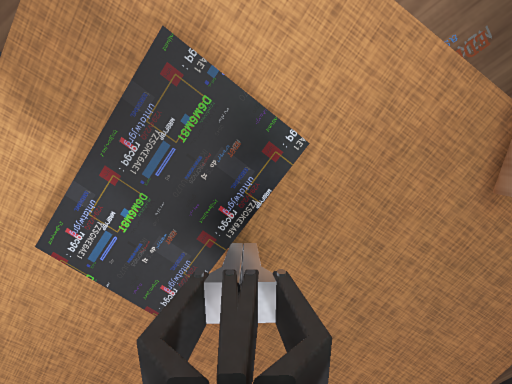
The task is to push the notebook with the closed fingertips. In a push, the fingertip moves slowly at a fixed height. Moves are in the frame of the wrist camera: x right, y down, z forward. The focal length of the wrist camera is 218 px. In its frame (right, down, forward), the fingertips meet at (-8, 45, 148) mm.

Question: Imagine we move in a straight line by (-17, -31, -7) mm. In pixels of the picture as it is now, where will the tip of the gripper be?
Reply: (217, 214)

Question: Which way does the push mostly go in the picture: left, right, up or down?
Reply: up

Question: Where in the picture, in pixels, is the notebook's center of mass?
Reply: (170, 194)

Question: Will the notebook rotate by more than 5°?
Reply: Yes.
